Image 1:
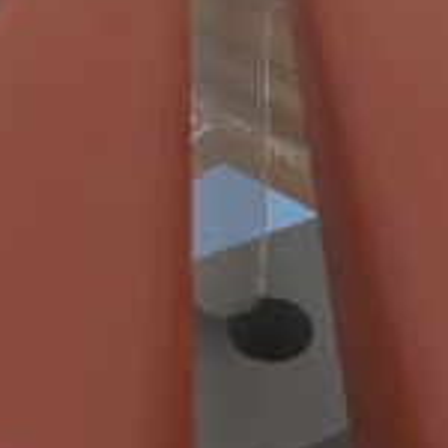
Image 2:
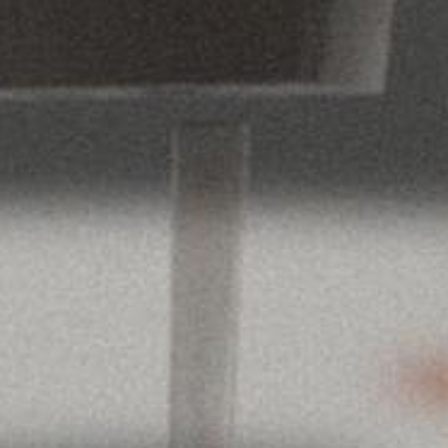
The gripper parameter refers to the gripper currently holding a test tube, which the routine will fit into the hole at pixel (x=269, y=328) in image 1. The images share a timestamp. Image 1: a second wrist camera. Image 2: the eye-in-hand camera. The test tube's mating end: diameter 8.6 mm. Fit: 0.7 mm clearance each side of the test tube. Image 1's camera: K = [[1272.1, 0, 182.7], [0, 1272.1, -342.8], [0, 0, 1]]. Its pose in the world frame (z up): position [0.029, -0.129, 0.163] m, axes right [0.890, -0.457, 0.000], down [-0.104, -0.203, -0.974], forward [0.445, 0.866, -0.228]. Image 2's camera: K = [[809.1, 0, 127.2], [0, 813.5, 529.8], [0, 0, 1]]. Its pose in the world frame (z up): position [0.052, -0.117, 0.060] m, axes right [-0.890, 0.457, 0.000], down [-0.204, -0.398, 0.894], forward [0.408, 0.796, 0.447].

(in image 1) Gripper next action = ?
Tilt the test tube's tail end 4 degrees to the far side, pivoting on its tip. Shift the test tube 5 mm right and 2 mm to the near side. Then slide it straight in.
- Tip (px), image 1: [225, 289]
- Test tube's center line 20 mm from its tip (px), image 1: [227, 142]
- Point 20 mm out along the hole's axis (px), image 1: [272, 172]
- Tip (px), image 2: [211, 124]
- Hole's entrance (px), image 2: [170, 92]
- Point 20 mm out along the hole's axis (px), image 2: [166, 280]
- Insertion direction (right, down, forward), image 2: [0.00, -0.89, -0.45]
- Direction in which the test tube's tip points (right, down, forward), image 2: [0.00, -0.93, -0.38]
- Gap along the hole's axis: 3 mm
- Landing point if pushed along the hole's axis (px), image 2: [212, 93]
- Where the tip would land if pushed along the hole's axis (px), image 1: [225, 312]

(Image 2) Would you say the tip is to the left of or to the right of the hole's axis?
Right

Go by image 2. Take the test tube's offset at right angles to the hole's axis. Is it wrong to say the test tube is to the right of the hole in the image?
No
